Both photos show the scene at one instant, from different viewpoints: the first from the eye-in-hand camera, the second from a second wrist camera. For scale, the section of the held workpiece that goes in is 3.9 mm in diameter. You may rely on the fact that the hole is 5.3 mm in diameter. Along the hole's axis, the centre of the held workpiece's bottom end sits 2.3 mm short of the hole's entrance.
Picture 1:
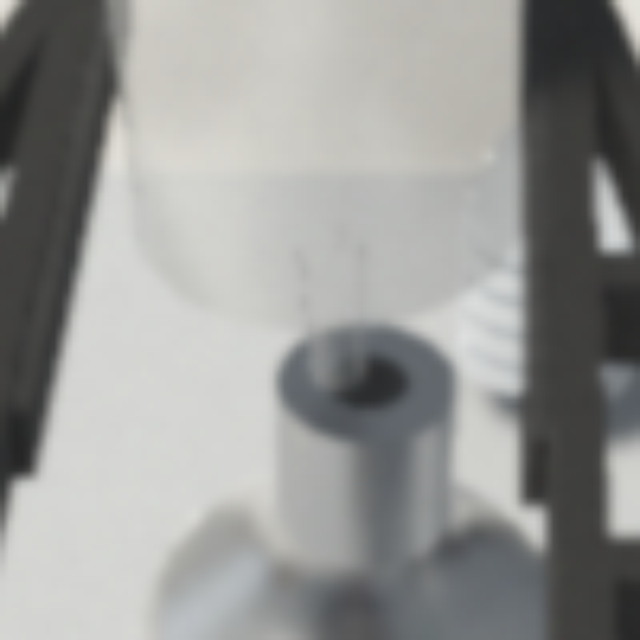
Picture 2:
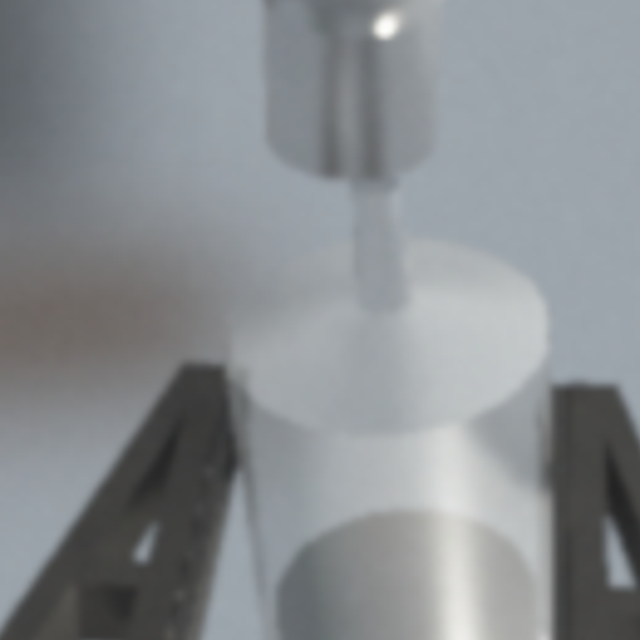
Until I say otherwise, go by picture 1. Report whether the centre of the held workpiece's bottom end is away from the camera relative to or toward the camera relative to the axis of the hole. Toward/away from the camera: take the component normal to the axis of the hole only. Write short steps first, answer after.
Picture 1: tip at [338, 373], hole at [367, 381]
Picture 2: tip at [376, 182], hole at [352, 135]
Let g be the gap along the axis, d the offset away from picture 1's camera, and s the offset to the right in picture 1
s ≈ -1.8 mm
In picture 1 it looks 0.4 mm out along the axis: 0.76 g + 0.66 d = 0.4
In picture 2 it looks 3.2 mm out along the axis: 0.86 g - 0.51 d - 0.06 s = 3.2
Solving: g = 2.4 mm, d = -2.1 mm
So: toward
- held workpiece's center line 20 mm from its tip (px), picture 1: [323, 104]
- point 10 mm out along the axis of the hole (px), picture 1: [372, 256]
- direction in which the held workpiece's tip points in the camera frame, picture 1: [0.04, 0.85, 0.52]
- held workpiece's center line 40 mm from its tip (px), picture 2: [406, 604]
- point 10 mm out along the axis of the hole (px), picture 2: [351, 258]
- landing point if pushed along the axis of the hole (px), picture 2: [376, 152]
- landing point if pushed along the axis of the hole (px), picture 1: [337, 402]
